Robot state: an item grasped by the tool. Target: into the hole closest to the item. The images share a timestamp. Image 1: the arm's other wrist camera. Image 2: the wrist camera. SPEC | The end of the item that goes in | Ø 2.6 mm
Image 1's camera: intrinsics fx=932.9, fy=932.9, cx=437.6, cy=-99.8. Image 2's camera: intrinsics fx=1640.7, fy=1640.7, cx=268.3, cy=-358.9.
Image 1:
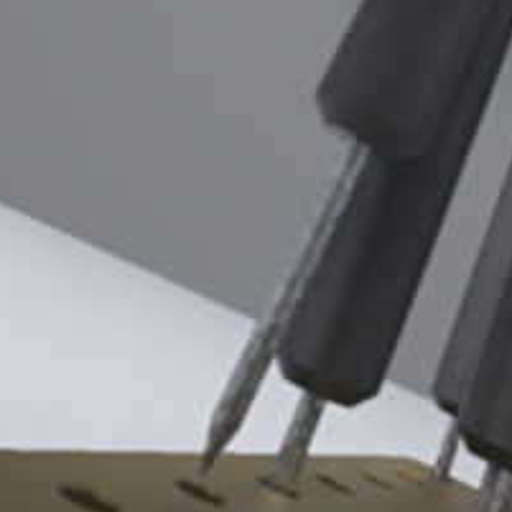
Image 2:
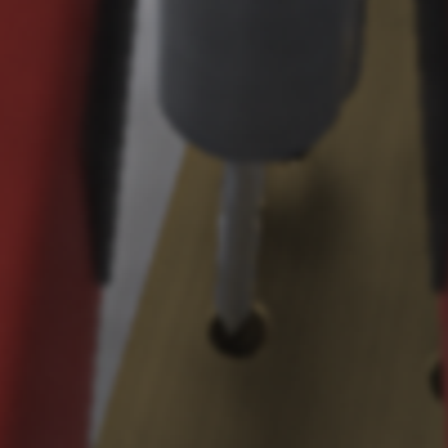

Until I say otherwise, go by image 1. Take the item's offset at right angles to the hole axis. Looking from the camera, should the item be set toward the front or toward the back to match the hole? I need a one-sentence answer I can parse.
It should be set toward the back.
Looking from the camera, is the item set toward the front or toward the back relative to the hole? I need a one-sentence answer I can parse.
It is set toward the front.
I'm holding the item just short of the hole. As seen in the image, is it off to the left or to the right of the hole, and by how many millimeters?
To the left, 0.6 mm
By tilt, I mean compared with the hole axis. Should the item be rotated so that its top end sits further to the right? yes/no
no
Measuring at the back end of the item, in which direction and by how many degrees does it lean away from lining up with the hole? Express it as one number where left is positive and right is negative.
-2°
